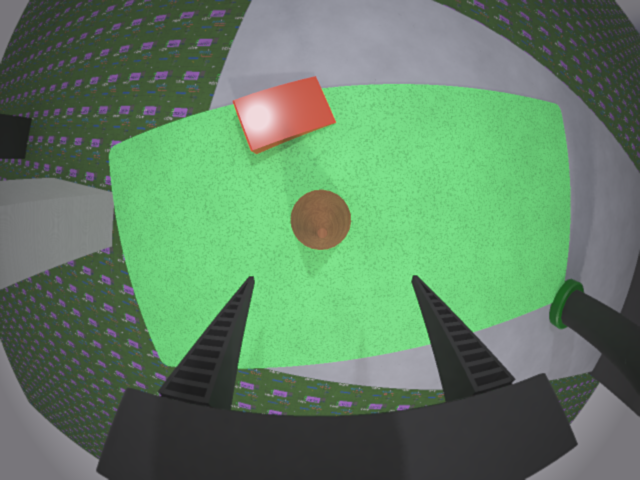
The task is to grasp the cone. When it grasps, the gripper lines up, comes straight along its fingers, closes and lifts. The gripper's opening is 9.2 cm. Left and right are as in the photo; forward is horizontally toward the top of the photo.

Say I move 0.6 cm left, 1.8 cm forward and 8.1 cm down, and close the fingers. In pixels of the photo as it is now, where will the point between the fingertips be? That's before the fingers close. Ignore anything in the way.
[322, 227]

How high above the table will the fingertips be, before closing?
4.9 cm

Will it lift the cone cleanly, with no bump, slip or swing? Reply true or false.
true

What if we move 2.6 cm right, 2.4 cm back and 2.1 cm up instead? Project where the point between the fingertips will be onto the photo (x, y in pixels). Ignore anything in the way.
[384, 333]

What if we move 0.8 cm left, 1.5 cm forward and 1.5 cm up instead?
[321, 262]
